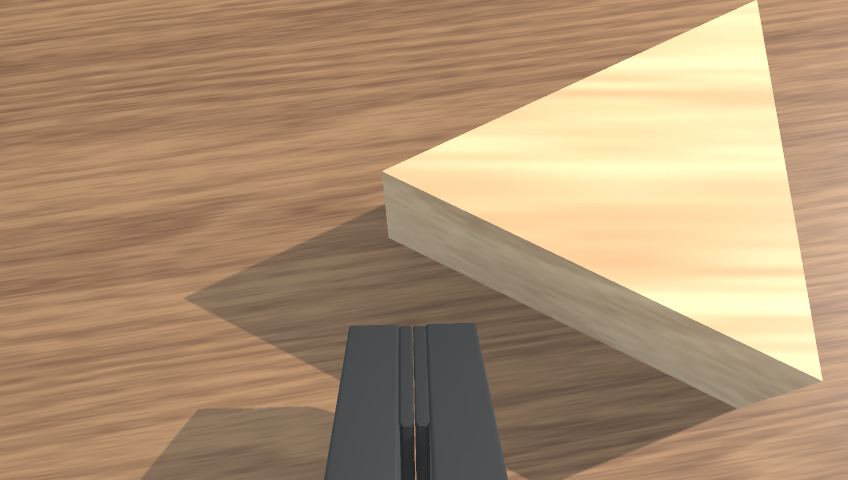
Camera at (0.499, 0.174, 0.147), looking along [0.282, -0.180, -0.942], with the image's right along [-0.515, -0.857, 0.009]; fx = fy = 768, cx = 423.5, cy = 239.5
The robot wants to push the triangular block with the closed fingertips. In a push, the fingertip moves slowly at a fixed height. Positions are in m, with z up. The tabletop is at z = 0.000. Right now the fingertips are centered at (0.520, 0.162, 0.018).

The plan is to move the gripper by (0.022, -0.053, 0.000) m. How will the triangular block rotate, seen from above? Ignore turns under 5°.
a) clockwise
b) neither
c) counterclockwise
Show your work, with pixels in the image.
The push goes from (413, 357) to (594, 117).
In the image, it goes mostly up.
The center of mass is at (626, 209). Projected to the push's height, it's at (630, 204).
The push's line passes left of the center of mass.
Pushing up, left of the center of mass, turns it clockwise.
Answer: a

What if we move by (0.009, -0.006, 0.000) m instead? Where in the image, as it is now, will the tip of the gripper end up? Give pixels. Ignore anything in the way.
(416, 295)

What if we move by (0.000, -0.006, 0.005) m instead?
(443, 334)
